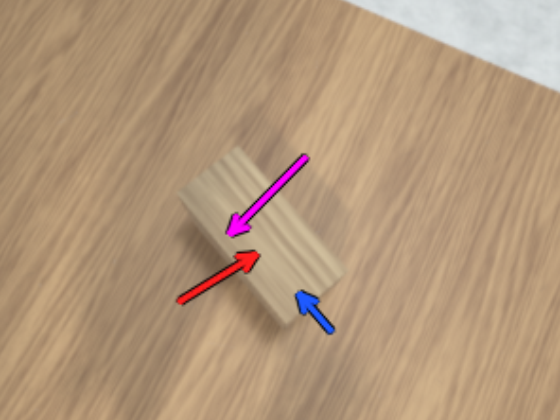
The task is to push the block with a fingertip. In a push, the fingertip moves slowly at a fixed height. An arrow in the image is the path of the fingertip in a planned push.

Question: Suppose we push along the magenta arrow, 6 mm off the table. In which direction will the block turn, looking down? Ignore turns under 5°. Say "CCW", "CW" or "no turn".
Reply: CCW
